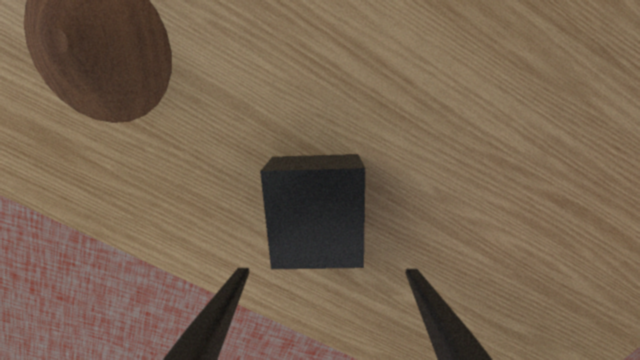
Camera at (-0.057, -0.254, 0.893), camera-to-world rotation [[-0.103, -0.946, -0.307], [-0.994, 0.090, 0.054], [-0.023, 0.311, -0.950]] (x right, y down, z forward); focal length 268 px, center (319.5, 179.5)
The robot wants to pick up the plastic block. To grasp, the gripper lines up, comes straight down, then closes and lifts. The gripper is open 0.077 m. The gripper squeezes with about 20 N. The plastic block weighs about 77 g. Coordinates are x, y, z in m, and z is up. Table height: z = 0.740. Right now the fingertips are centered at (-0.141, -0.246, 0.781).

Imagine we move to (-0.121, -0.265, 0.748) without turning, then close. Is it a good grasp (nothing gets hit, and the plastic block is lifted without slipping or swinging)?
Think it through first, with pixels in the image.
Open fingertips: (290, 204) and (422, 204)
Their height above the table: 0.008 m
Way in: a finger hits the plastic block at (283, 218).
Answer: No.

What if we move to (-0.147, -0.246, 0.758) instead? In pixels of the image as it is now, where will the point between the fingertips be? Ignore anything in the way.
(327, 254)

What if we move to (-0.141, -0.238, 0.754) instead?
(314, 243)

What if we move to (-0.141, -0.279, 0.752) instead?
(383, 235)
